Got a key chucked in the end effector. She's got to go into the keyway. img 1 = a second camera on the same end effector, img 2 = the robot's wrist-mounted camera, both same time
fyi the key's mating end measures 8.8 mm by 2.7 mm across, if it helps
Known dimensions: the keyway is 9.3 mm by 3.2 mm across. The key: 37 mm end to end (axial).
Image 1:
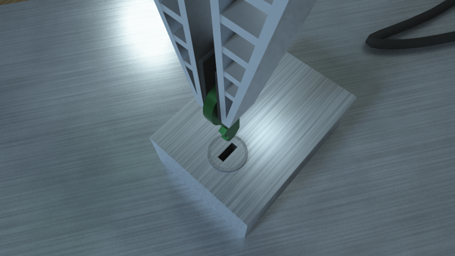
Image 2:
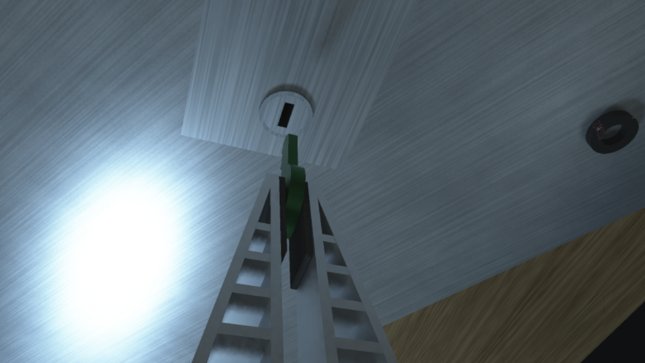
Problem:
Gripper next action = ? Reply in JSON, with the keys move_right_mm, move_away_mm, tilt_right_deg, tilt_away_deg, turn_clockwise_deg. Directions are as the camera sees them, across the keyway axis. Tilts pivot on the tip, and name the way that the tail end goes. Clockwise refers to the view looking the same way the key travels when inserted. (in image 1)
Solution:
{"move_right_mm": -0.8, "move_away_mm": 0.0, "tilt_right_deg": 2, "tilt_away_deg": -1, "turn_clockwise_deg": 0}

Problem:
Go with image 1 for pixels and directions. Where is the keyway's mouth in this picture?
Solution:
(227, 152)

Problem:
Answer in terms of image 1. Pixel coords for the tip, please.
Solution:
(229, 136)

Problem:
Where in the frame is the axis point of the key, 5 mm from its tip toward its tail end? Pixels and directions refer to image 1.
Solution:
(229, 130)

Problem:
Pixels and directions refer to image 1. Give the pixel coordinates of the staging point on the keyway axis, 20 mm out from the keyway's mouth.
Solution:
(227, 131)

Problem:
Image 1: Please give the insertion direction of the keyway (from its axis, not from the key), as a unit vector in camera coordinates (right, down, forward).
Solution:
[0.02, 0.45, 0.89]

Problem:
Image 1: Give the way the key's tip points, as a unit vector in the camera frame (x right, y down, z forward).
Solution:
[0.05, 0.47, 0.88]

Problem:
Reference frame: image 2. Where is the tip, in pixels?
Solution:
(289, 140)

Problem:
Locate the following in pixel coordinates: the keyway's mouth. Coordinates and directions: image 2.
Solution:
(285, 115)

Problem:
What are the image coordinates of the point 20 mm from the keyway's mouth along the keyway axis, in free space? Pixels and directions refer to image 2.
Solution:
(287, 151)

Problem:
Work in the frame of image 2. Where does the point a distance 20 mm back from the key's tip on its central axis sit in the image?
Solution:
(288, 182)

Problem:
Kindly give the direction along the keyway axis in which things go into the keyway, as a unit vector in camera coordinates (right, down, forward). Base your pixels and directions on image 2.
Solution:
[-0.06, -0.64, 0.77]

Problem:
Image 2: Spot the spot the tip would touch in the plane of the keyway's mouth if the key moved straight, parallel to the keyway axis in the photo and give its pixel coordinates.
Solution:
(287, 114)

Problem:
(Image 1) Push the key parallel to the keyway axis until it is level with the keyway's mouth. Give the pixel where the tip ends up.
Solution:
(229, 152)
